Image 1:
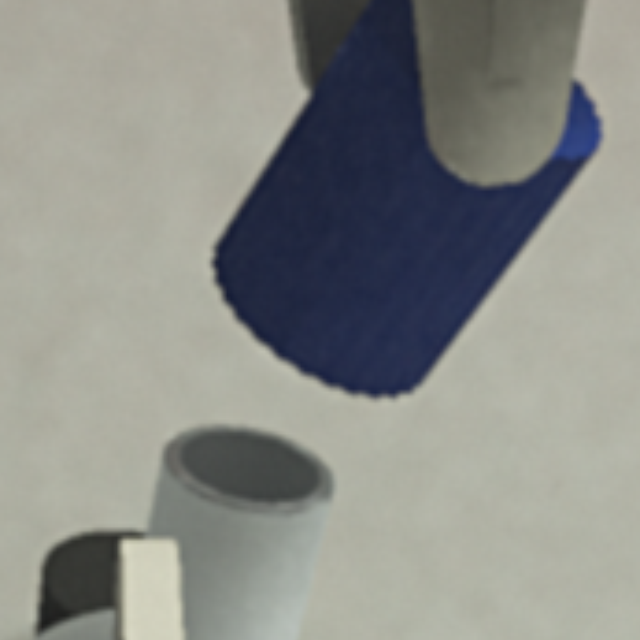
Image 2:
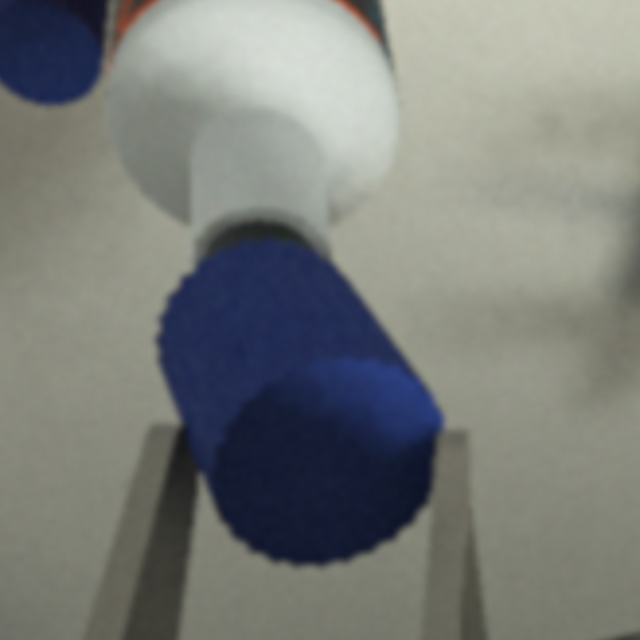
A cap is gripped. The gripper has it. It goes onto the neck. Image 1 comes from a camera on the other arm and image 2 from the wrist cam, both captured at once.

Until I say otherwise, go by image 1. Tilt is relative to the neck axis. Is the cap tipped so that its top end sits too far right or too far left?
right
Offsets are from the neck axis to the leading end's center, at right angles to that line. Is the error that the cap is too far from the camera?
Yes
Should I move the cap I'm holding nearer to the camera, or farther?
I should move it nearer.
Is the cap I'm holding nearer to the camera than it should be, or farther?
It's farther than it should be.
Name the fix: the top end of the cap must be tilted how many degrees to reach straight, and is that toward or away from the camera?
7 degrees away from the camera
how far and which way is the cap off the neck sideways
3 mm right
